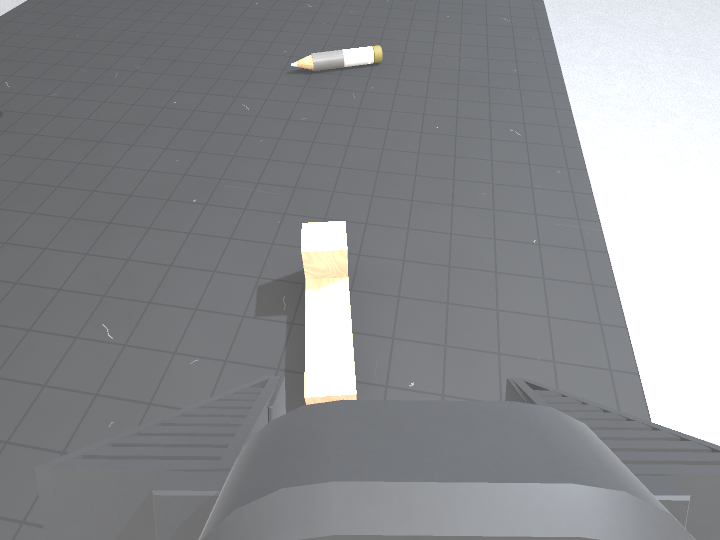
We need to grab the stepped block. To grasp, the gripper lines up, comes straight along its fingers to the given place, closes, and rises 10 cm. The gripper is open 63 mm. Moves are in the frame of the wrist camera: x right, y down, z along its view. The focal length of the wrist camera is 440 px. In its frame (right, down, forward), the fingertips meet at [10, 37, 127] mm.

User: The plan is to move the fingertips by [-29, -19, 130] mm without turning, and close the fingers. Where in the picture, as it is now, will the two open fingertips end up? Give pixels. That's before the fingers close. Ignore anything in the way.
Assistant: [273, 300] and [381, 301]

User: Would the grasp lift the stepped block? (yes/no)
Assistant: yes

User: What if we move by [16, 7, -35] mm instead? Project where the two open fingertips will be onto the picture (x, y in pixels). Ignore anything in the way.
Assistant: [333, 481] and [637, 484]

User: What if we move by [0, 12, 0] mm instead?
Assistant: [285, 440] and [504, 442]

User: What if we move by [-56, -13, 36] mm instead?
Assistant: [151, 335] and [322, 336]

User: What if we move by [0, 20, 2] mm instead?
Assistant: [287, 466] and [502, 468]
